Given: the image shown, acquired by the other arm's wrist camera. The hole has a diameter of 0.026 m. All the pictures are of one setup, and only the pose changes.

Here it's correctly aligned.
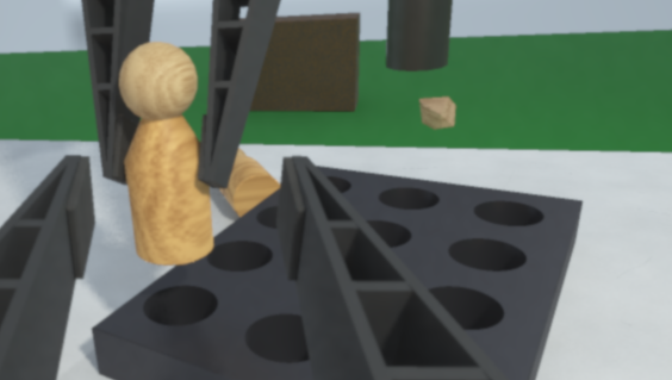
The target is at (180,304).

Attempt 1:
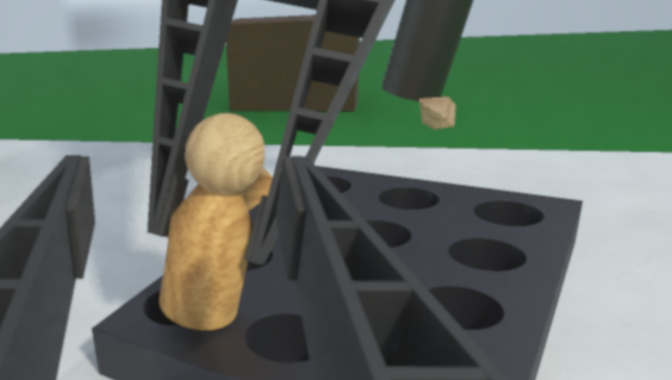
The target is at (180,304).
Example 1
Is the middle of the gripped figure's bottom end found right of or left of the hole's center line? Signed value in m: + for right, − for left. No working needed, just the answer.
0.006
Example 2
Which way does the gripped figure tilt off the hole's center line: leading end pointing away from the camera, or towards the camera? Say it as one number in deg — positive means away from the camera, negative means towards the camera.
6
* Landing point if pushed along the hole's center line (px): (198,315)

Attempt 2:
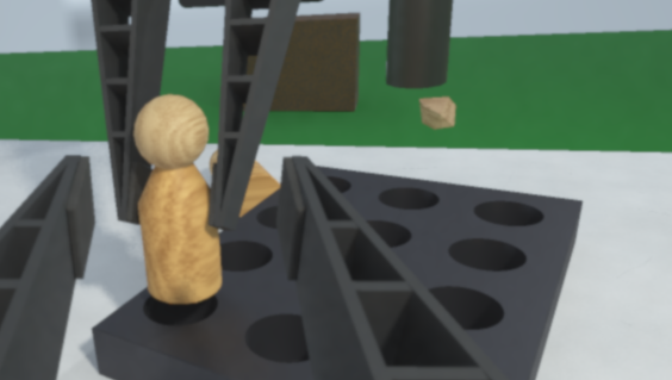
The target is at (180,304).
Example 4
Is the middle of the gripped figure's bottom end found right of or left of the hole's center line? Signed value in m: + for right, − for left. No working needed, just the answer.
0.002
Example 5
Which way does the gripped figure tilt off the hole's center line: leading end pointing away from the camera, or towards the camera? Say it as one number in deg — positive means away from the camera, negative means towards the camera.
1
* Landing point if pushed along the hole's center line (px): (185,297)

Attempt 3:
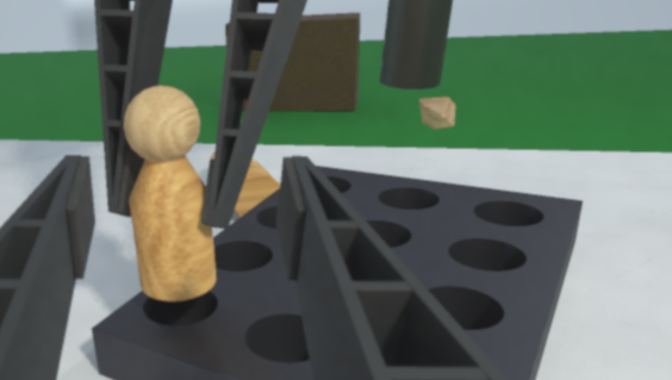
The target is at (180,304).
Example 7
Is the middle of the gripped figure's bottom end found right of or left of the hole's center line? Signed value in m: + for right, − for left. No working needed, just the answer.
0.000
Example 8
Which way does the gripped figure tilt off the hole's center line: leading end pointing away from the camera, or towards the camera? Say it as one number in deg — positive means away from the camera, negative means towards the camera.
0
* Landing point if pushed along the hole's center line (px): (180,304)

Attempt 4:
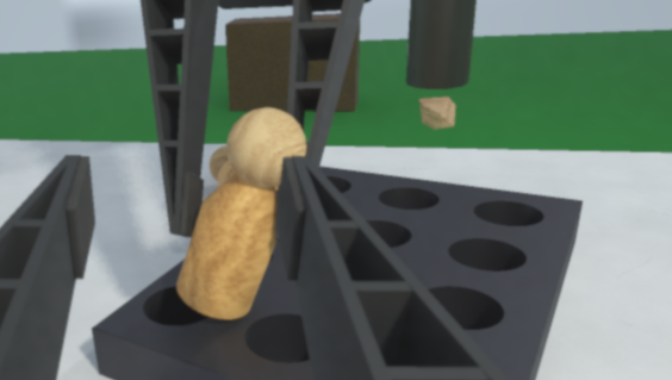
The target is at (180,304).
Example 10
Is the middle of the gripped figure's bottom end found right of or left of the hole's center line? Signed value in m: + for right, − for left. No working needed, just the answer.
0.011
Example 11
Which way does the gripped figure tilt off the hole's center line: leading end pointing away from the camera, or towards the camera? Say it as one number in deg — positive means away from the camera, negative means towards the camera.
6
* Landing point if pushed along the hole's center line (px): (214,308)

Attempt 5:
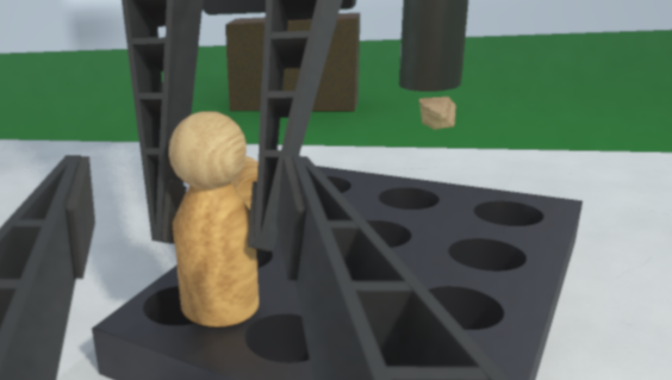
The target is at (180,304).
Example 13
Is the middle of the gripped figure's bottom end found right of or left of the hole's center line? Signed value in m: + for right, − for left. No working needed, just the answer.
0.013
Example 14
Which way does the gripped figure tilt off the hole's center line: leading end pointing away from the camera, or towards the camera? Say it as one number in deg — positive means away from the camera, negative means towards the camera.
2
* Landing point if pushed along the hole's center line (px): (220,309)

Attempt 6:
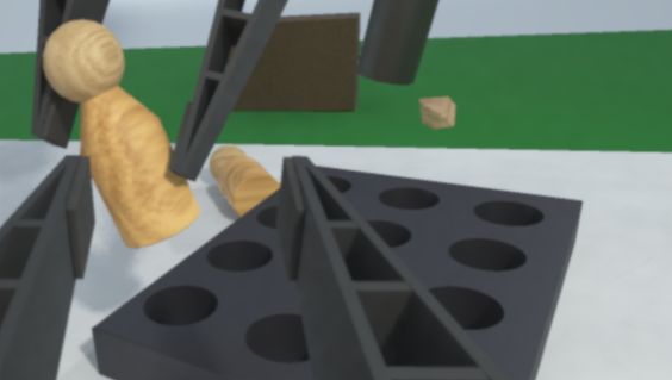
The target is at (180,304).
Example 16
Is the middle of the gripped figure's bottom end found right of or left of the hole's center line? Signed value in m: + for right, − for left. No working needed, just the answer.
-0.003
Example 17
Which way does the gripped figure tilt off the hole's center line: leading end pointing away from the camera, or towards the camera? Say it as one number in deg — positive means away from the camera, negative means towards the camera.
-7
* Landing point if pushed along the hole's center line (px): (172,319)

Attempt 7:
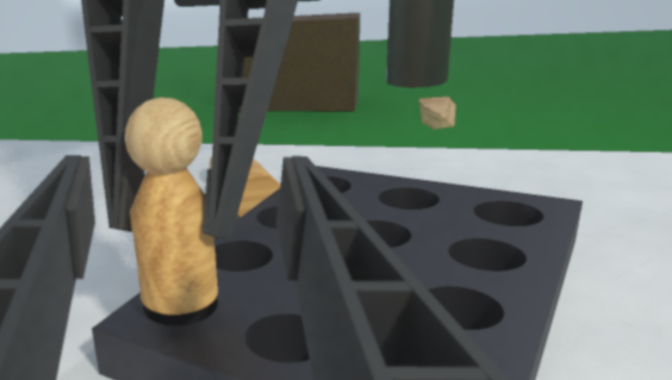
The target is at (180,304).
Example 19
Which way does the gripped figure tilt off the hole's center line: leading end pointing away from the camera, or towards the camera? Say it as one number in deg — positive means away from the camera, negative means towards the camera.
0
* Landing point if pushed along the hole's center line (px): (180,310)
